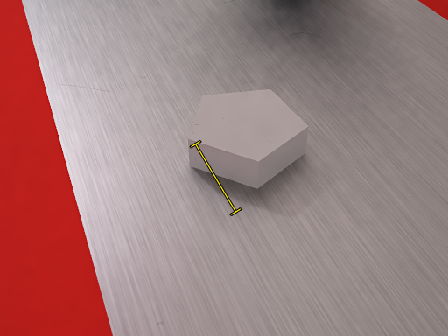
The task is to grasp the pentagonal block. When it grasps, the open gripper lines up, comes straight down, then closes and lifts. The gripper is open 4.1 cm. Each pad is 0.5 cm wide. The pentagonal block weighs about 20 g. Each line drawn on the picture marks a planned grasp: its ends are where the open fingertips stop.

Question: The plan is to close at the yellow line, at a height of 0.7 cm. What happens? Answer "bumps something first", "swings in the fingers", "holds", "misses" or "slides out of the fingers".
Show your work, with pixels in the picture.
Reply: Open fingertips: (195, 144) and (235, 211)
Way in: a finger hits the pentagonal block at (200, 127).
Answer: bumps something first
